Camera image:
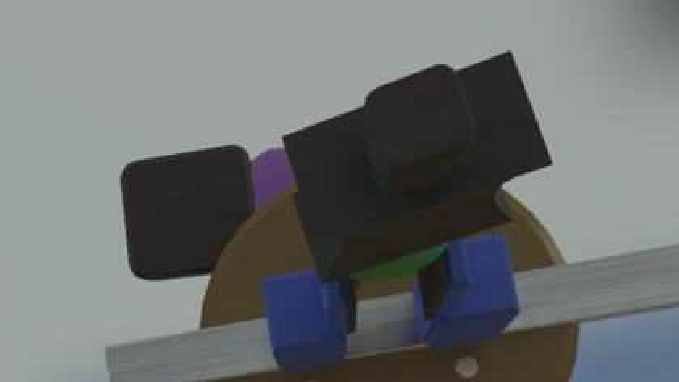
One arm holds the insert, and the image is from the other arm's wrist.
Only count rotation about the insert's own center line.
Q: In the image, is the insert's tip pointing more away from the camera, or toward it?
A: Toward

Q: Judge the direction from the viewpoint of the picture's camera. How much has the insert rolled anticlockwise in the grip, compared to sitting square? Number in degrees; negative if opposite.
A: 8

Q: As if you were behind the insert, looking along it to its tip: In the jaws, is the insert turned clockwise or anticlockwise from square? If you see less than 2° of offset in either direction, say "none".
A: Clockwise
